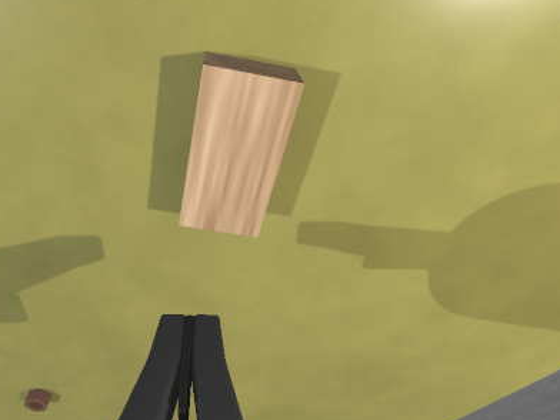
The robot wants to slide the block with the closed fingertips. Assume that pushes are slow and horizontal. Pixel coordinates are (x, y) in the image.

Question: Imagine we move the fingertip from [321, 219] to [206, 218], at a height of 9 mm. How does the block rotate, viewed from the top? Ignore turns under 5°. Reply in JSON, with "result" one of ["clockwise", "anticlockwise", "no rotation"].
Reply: {"result": "clockwise"}
